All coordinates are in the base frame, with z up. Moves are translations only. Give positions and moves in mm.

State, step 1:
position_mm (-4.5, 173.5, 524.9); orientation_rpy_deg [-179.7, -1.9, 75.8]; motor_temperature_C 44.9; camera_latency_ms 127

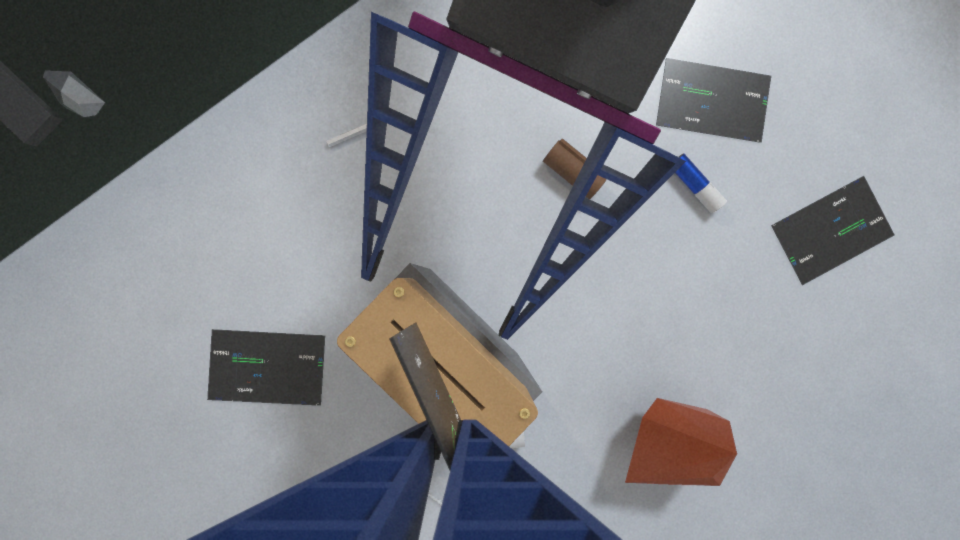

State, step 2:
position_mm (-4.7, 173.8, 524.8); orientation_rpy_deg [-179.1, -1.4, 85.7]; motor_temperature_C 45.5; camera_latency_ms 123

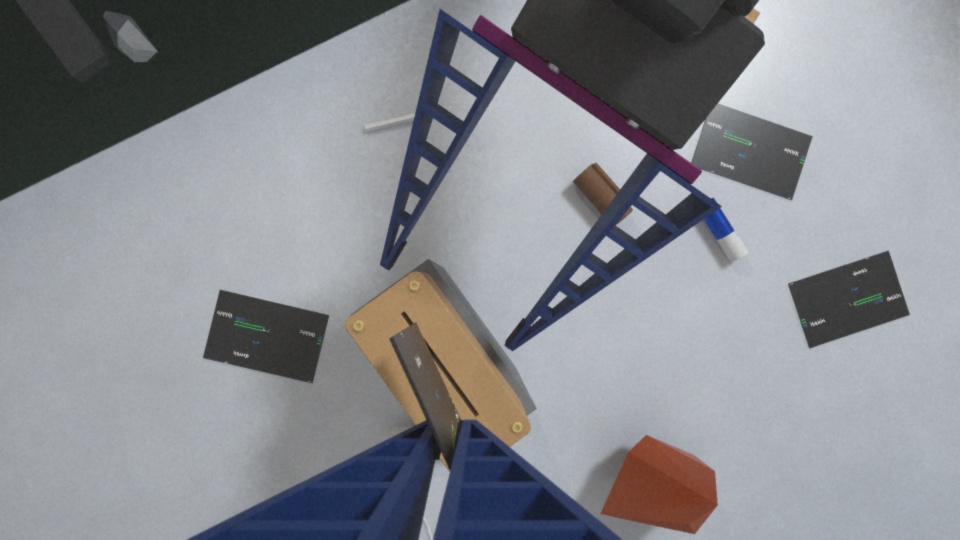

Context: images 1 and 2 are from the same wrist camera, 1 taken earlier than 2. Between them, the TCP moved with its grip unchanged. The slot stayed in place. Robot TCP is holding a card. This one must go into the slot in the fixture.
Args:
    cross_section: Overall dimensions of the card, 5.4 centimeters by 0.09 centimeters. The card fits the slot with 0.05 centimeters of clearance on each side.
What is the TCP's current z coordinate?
524.8
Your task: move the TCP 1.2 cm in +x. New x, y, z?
(7.3, 173.8, 524.8)
